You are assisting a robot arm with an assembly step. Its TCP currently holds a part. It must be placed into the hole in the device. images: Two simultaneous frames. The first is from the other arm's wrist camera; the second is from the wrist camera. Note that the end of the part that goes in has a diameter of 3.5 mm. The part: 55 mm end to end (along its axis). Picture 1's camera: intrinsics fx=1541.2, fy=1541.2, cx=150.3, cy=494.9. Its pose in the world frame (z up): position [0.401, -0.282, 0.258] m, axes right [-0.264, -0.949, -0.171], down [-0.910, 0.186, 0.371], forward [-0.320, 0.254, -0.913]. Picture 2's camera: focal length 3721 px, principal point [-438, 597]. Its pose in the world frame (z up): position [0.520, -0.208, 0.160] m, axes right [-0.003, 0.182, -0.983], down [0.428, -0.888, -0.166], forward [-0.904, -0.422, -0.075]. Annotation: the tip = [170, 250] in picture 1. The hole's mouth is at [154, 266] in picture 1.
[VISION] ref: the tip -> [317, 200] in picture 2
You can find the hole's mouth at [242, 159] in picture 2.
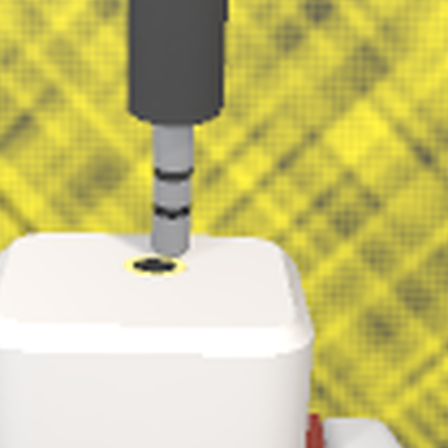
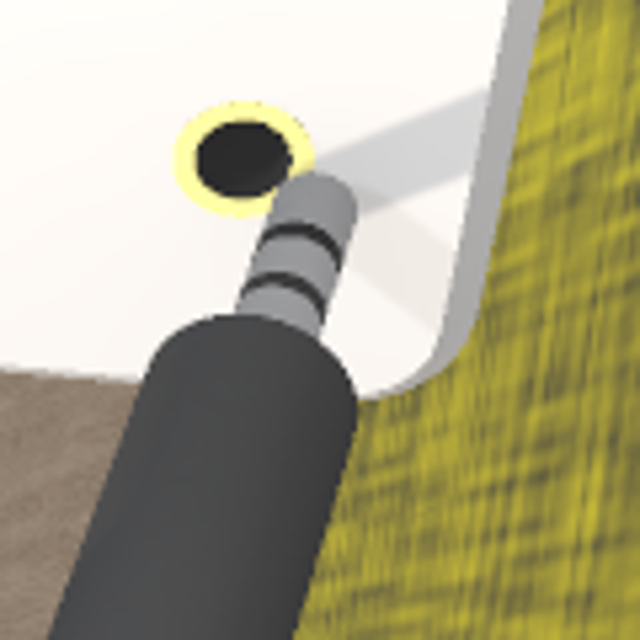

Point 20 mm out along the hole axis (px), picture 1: [159, 36]
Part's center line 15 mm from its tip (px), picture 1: [174, 95]
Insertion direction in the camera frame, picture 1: [-0.02, 0.89, 0.45]
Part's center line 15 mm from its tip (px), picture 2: [245, 417]
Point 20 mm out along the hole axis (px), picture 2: [241, 470]
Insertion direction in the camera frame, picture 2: [0.14, -0.66, 0.74]
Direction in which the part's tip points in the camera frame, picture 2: [0.33, -0.63, 0.71]
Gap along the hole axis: 0.4 mm
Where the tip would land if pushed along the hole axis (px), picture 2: [317, 195]
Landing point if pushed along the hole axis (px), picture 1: [170, 254]
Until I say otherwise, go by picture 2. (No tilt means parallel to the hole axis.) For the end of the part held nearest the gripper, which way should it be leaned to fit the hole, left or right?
right
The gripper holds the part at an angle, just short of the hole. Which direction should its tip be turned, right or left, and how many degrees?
Left, 11 degrees
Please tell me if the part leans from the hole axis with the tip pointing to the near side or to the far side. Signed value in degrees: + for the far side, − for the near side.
2
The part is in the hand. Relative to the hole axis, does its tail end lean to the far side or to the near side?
Near side
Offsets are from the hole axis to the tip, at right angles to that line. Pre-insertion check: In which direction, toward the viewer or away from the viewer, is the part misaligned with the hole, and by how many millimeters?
Away from the viewer, 1.9 mm
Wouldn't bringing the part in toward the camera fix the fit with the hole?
Yes
